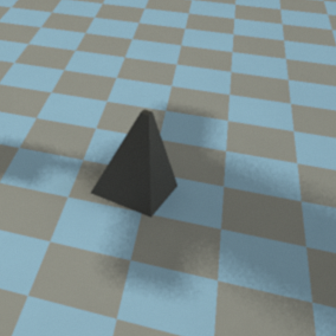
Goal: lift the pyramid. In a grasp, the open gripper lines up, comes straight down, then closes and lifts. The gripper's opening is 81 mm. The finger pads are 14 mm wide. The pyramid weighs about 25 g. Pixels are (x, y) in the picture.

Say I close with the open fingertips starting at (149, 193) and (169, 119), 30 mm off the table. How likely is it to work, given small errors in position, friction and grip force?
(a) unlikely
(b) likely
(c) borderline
c
